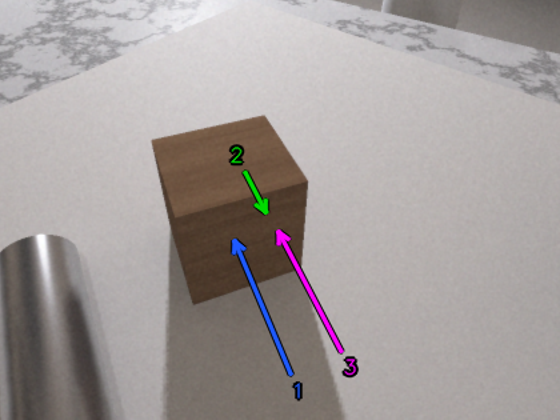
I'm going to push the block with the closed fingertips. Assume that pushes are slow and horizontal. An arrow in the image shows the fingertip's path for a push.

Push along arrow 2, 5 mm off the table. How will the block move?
It slides, and turns clockwise by about 20° (seen from above).
